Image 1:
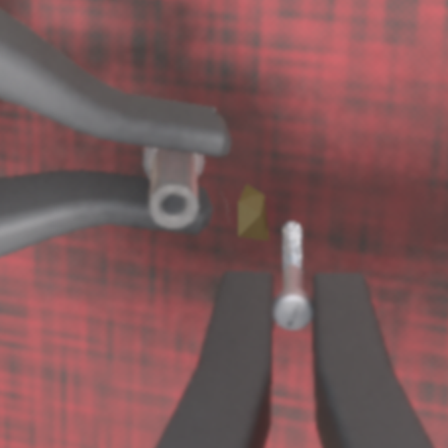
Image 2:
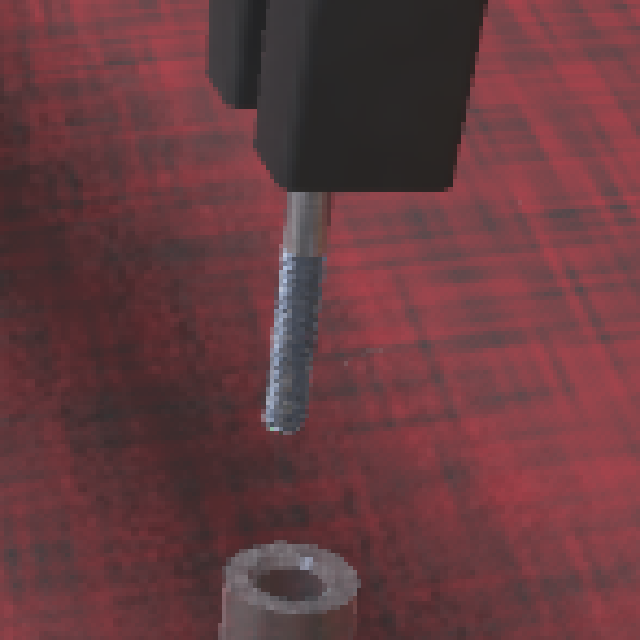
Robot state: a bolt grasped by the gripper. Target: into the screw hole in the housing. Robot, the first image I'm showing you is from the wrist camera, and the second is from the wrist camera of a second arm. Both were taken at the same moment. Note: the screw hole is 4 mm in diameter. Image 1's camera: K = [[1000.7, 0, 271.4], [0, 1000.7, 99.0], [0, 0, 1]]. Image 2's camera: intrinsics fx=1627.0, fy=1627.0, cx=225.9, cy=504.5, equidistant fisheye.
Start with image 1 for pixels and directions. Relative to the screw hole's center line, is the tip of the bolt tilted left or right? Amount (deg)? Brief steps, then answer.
Tip at (291, 230)
20 mm back along its center line: (292, 295)
If it were straight, that would be at (306, 295)
The difference has a component of 14.1 px left
At about 6.79 px/mm, that's 14.1 / 6.79 = 2.1 mm
Its back end leans asin(2.1 / 20) = 6° that way, so its tip points right
Final answer: 6° right
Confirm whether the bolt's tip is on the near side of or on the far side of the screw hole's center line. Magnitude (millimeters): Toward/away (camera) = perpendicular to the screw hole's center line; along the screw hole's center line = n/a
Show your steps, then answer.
Image 1: tip at (291, 230), screw hole at (173, 206)
Image 2: tip at (284, 423), screw hole at (291, 576)
Let g be the gap along the axis, d the offset away from image 1's camera, and s the offset to the right in image 1
s ≈ 18.8 mm
In image 1 it looks 4.1 mm out along the axis: 0.45 g + 0.88 d - 0.11 s = 4.1
In image 2 it looks 10.5 mm out along the axis: 0.86 g + 0.21 d + 0.47 s = 10.5
Solving: g = 0.3 mm, d = 6.9 mm
Final answer: 6.9 mm to the far side
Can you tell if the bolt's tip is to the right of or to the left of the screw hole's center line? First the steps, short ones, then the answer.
Tip at (291, 230), screw hole at (173, 206)
Gap along the axis ≈ 0.3 mm
Pushed straight in, it lands at (291, 229)
Its miss has a component of 114.4 px right
Scale that way ≈ 6.1 px/mm
Offset = 114.4 / 6.1 = 18.8 mm
Final answer: Right
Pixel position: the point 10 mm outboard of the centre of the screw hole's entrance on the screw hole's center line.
(173, 236)
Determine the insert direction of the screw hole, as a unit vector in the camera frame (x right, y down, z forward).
[-0.09, -0.36, 0.93]
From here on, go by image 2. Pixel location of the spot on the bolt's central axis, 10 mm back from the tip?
(299, 294)
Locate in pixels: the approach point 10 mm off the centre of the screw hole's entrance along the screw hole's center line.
(304, 421)
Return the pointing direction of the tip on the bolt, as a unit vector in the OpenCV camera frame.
[-0.08, 0.82, 0.56]
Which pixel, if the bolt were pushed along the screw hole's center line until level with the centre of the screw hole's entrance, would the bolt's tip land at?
(283, 427)
